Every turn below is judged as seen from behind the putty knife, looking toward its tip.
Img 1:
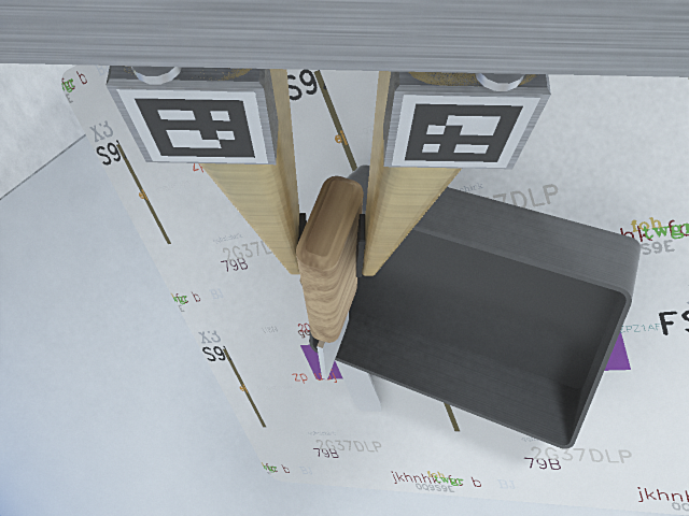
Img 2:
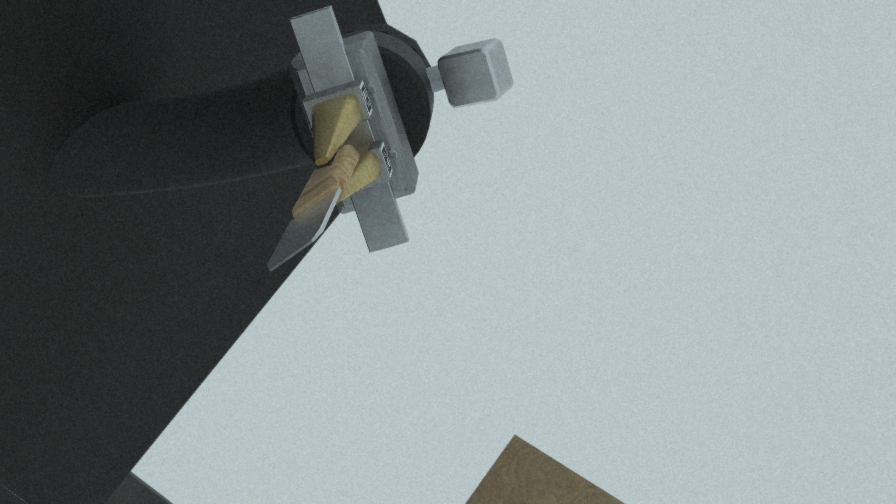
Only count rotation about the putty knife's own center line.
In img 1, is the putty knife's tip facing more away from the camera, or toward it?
Away

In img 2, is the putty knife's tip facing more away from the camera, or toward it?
Toward

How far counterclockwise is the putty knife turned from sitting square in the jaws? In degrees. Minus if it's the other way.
-18.9

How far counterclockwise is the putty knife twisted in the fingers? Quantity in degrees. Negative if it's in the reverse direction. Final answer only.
-18.9
